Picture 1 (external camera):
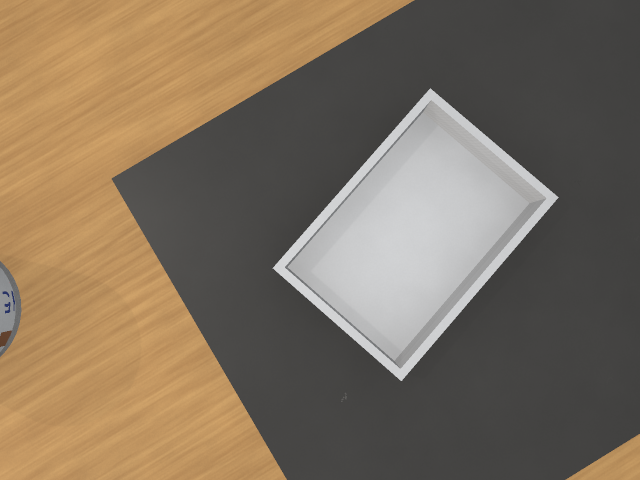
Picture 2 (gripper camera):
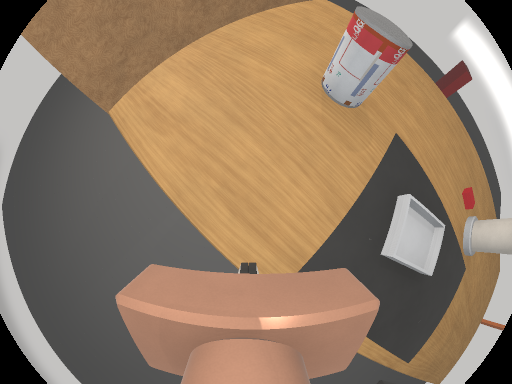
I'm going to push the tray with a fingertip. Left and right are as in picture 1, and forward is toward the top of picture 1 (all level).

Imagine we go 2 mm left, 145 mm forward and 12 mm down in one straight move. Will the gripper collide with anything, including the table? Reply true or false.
false
